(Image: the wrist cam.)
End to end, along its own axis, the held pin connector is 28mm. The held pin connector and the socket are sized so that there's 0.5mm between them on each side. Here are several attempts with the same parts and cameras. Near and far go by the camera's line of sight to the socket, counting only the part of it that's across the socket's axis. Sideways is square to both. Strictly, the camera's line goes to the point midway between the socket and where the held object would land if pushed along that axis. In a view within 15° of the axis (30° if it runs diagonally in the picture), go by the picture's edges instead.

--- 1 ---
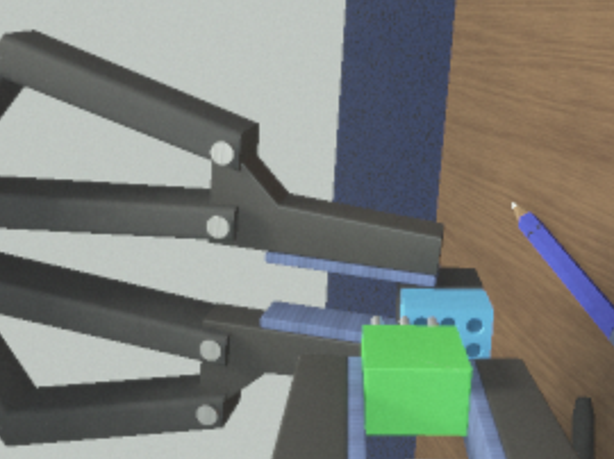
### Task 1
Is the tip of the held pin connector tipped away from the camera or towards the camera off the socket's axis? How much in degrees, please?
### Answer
1.7° away
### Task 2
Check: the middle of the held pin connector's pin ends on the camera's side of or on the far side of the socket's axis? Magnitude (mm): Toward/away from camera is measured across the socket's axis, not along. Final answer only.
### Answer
3.9 mm to the camera's side
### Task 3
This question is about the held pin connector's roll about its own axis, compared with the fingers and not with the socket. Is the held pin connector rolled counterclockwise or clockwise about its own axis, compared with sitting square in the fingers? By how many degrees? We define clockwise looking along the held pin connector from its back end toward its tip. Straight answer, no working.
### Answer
0.0°
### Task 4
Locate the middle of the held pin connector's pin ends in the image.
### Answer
[404, 334]
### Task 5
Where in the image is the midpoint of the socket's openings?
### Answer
[447, 338]
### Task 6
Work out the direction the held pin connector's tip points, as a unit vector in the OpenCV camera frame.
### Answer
[-0.06, -0.23, 0.97]

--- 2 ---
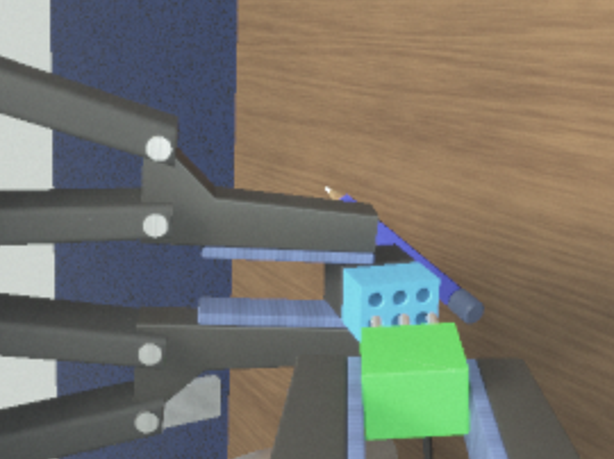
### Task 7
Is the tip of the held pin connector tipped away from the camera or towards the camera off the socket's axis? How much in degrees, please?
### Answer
12.8° away
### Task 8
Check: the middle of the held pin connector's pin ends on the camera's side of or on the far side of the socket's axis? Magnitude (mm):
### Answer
3.3 mm to the camera's side
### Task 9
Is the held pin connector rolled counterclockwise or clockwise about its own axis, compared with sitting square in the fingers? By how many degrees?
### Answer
4.5° counterclockwise
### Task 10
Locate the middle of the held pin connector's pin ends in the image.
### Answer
[404, 331]
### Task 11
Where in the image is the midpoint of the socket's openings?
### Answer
[399, 310]
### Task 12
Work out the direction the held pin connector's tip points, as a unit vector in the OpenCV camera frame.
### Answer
[-0.05, -0.26, 0.96]

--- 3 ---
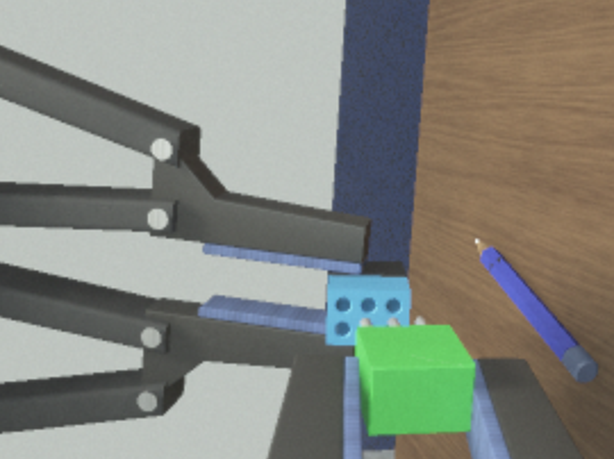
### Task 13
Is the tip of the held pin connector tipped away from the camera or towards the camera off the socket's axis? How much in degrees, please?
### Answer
2.6° towards
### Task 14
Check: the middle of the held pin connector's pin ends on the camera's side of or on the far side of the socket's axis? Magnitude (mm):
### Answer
1.0 mm to the camera's side
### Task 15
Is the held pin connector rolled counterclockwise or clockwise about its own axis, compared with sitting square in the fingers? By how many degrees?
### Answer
0.1° clockwise
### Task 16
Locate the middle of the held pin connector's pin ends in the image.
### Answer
[392, 335]
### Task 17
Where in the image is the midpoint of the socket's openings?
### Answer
[368, 318]
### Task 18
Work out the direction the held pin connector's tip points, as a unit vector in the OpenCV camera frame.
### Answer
[-0.16, -0.21, 0.96]

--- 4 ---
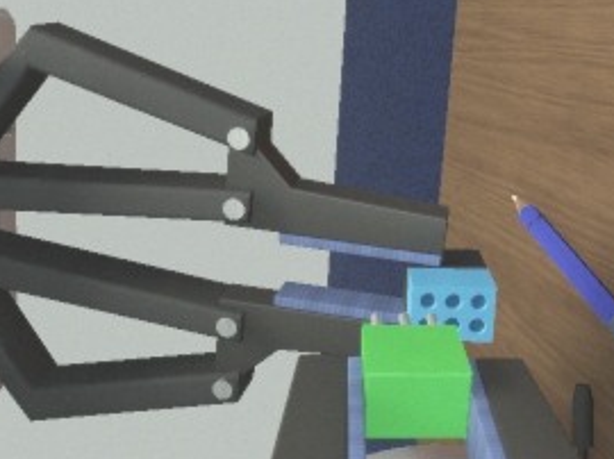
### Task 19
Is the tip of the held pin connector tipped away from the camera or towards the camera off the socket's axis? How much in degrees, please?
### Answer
1.2° towards
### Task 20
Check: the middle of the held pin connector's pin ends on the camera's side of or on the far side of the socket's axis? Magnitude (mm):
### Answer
4.2 mm to the camera's side
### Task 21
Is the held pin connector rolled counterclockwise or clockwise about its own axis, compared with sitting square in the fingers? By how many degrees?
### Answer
0.0°
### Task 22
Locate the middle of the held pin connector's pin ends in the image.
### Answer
[403, 330]
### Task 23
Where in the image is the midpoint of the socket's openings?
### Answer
[452, 314]
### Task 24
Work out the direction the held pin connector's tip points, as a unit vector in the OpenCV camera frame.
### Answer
[-0.07, -0.28, 0.96]

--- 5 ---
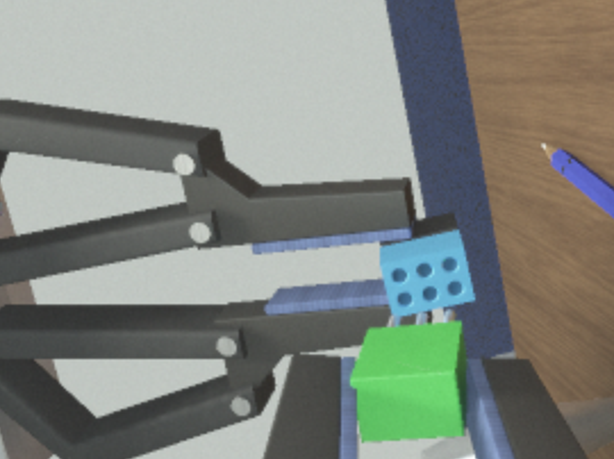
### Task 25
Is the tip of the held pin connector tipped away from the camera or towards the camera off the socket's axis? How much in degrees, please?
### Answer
0.6° towards
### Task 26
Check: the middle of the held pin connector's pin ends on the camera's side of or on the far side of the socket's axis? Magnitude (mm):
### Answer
4.2 mm to the far side
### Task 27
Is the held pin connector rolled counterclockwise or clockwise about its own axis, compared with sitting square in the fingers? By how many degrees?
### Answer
11.3° counterclockwise
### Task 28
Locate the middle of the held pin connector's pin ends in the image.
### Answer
[424, 329]
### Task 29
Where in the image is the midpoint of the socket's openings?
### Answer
[427, 282]
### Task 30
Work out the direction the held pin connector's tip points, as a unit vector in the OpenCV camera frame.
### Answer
[0.13, -0.29, 0.95]

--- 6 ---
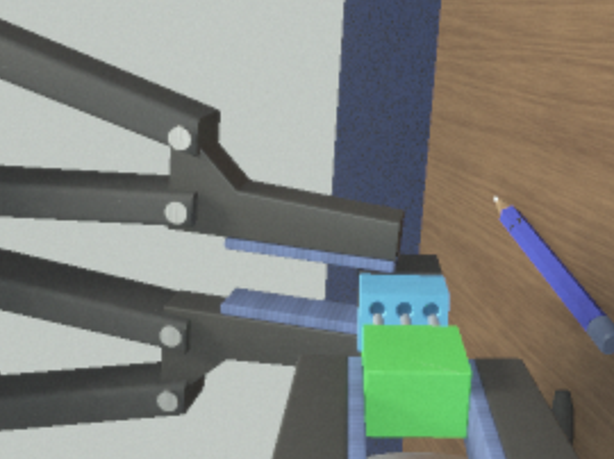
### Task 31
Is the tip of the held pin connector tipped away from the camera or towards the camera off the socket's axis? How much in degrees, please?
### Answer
0.0°
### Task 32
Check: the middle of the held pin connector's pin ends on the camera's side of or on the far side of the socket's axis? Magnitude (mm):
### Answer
0.0 mm
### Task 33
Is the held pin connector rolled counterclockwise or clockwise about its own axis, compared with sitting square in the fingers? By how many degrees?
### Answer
0.0°
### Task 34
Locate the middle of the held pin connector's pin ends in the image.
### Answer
[405, 331]
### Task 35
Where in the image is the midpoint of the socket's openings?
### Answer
[403, 323]
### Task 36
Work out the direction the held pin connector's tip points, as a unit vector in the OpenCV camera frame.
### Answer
[-0.05, -0.26, 0.96]

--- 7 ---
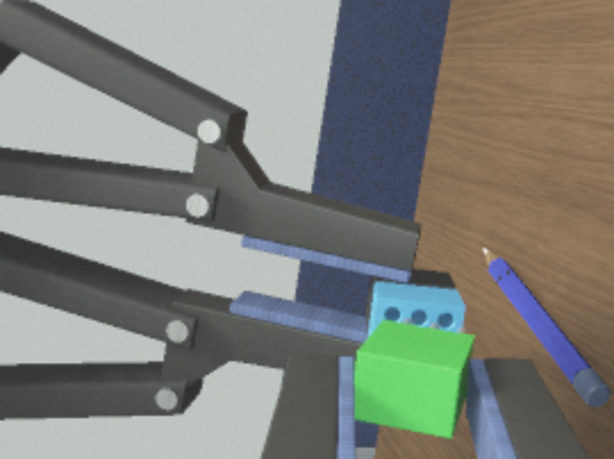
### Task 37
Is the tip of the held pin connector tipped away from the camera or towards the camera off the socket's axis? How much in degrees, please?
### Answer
6.7° away
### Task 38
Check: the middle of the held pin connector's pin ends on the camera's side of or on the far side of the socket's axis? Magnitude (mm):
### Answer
1.4 mm to the far side
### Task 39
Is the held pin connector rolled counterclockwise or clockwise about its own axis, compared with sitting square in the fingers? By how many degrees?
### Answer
4.6° clockwise
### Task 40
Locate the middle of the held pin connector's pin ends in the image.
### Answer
[433, 340]
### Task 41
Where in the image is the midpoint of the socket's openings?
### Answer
[417, 331]
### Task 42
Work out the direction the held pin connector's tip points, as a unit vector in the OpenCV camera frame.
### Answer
[0.20, -0.15, 0.97]

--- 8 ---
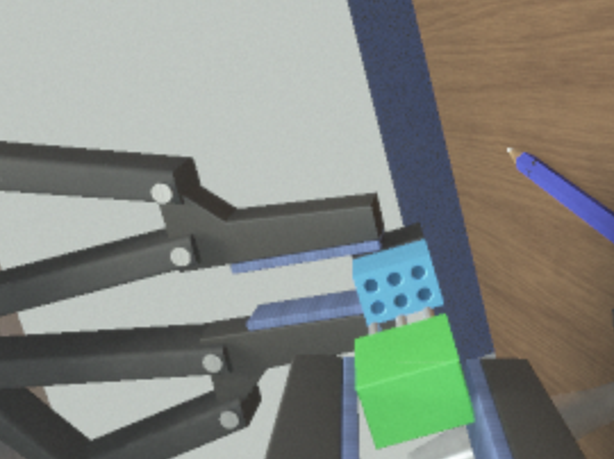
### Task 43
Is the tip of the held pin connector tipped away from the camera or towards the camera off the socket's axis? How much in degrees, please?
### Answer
0.1° towards
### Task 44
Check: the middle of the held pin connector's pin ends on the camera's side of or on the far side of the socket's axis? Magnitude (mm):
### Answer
0.4 mm to the camera's side
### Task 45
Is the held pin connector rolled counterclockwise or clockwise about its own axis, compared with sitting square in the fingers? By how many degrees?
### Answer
18.3° counterclockwise
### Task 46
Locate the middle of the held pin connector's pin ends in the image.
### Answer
[405, 331]
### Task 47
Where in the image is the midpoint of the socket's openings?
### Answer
[398, 290]
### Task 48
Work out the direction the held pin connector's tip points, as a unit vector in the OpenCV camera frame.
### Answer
[-0.05, -0.26, 0.96]
